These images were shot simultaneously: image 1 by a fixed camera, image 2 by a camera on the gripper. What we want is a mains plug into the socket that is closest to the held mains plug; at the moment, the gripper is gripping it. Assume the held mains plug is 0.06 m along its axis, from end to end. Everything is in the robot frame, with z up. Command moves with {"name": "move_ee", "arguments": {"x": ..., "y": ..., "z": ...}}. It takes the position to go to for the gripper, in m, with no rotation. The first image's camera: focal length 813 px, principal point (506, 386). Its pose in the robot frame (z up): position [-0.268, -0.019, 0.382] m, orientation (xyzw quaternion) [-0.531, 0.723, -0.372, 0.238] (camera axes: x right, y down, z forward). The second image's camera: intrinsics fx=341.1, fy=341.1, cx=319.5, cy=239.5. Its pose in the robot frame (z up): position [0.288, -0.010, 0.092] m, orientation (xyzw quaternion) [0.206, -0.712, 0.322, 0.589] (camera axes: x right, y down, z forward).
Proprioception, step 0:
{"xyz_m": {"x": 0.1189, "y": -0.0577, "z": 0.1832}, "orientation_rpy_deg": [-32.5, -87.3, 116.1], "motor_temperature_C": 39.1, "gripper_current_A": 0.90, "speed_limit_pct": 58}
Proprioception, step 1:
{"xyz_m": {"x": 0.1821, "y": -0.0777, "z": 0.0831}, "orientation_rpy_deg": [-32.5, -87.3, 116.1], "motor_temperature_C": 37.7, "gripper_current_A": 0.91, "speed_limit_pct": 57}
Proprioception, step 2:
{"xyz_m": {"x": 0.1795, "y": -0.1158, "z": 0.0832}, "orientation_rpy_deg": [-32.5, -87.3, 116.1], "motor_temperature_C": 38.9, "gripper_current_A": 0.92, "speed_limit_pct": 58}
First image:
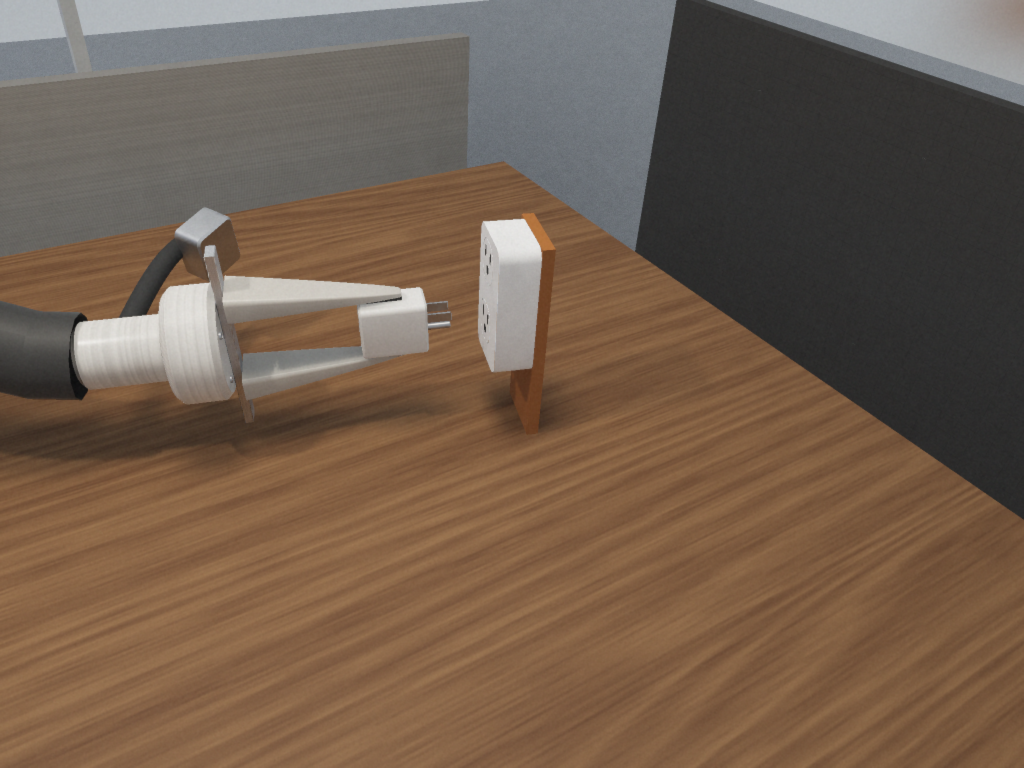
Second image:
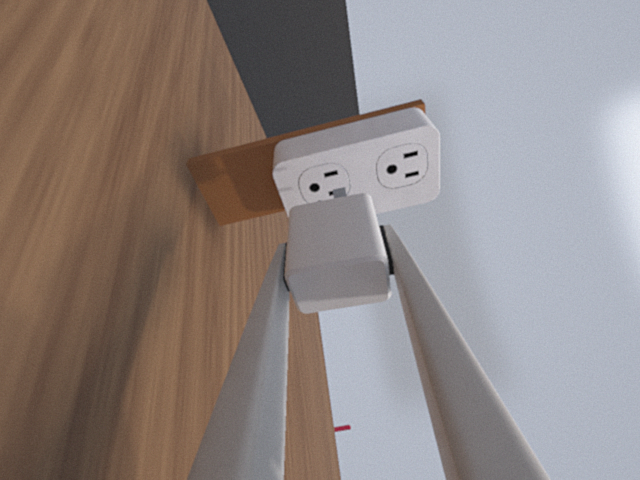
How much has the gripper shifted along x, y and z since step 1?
{"x": -0.0026, "y": -0.0381, "z": 0.0001}
